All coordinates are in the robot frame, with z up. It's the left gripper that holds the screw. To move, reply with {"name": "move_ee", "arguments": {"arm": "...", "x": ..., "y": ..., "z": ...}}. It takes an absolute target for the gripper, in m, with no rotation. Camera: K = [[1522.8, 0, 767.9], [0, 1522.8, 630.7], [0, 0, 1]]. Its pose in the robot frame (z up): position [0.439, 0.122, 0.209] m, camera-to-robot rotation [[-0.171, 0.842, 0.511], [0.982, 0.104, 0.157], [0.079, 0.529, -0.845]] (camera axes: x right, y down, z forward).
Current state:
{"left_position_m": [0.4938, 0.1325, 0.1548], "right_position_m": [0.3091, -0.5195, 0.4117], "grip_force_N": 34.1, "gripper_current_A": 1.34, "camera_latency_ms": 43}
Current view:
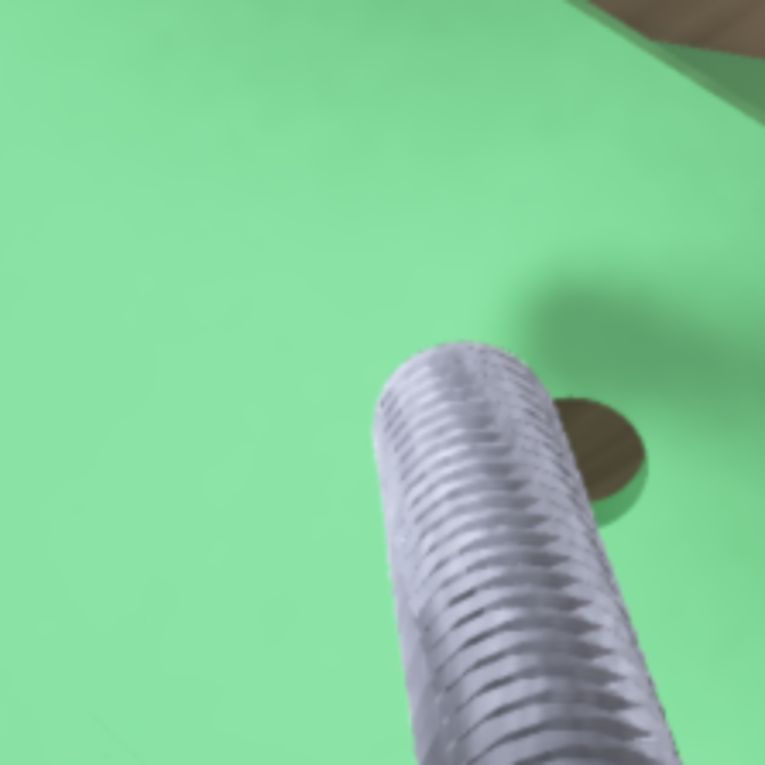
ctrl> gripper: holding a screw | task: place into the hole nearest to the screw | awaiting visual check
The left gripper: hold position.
{"name": "move_ee", "arguments": {"arm": "left", "x": 0.4938, "y": 0.1325, "z": 0.1548}}
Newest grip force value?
34.1 N
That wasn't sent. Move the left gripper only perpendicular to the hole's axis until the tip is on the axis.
{"name": "move_ee", "arguments": {"arm": "left", "x": 0.5094, "y": 0.1431, "z": 0.1548}}
